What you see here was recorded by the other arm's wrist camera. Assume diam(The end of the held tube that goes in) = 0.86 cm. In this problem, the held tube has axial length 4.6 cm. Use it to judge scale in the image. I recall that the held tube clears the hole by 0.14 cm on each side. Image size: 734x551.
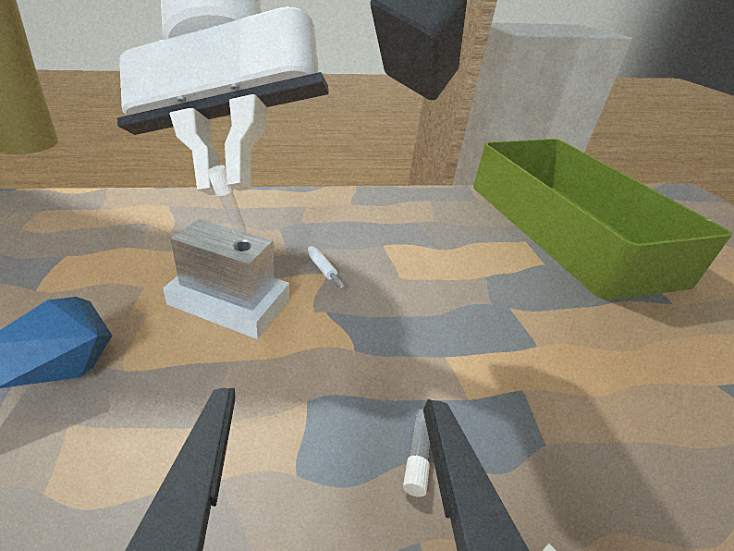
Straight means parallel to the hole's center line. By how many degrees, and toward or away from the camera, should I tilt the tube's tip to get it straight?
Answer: 4 degrees, away from the camera.
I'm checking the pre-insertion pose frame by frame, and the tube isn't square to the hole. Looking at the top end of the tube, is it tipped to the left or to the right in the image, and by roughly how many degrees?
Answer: To the left, about 15°
